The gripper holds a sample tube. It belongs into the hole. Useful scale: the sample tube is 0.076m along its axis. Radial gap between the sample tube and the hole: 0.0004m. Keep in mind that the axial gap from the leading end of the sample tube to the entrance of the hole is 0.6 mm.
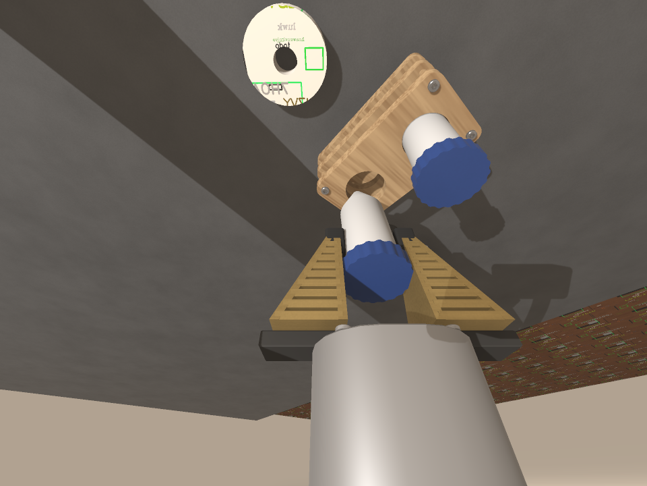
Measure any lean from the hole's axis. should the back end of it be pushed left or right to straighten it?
left
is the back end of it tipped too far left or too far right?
right
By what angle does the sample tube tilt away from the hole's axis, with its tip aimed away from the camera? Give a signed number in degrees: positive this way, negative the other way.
7
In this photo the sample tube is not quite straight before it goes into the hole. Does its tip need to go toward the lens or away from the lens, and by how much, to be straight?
Toward the lens, 7°
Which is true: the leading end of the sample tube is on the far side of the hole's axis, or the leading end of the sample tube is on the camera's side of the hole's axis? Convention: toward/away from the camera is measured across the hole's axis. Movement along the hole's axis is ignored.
Far side
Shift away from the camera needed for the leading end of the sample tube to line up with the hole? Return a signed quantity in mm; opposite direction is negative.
-3
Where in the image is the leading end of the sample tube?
(357, 195)
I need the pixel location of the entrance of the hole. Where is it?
(365, 189)
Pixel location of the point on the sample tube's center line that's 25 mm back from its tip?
(362, 215)
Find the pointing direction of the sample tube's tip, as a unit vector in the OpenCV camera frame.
[-0.01, -0.63, 0.78]
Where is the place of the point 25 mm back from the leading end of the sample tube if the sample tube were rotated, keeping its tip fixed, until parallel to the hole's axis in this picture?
(361, 220)
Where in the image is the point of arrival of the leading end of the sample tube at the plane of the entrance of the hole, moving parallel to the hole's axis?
(357, 194)
